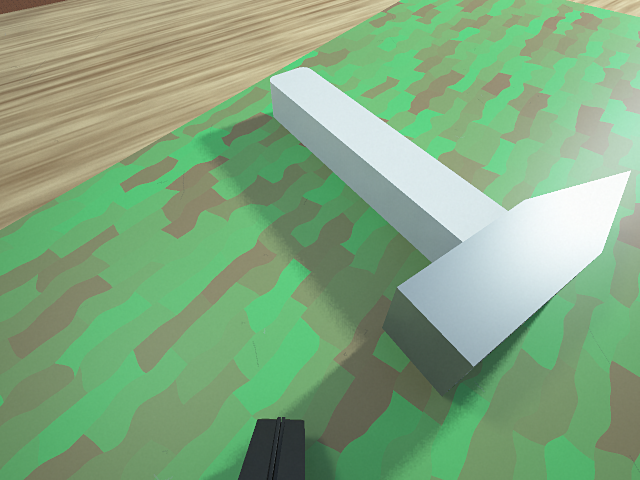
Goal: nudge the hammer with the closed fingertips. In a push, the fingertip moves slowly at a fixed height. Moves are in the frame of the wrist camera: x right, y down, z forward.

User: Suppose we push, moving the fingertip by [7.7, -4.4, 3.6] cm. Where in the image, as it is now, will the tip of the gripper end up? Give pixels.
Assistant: [482, 271]

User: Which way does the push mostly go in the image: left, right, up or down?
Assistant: right

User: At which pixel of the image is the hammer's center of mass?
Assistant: [495, 261]

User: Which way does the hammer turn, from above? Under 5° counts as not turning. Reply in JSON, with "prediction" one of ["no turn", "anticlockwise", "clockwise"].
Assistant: {"prediction": "no turn"}

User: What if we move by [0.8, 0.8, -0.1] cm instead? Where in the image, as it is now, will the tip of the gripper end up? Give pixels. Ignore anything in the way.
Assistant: [307, 458]

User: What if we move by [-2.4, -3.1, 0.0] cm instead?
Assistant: [202, 327]

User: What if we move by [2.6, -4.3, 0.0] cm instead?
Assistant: [369, 285]
